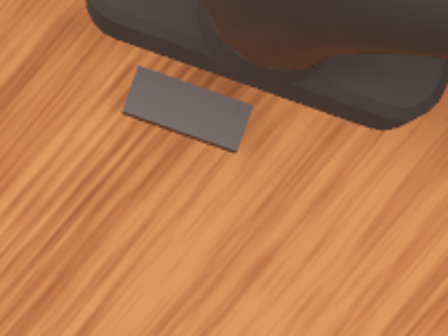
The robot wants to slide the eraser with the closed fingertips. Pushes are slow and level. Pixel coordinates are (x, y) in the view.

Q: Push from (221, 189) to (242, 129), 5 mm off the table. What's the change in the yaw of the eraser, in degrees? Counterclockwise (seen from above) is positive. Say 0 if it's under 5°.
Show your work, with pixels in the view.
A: In the view, it goes mostly up.
The center of mass is at (187, 109).
The push's line passes right of the center of mass.
Pushing up, right of the center of mass, turns it counterclockwise.
Answer: 30
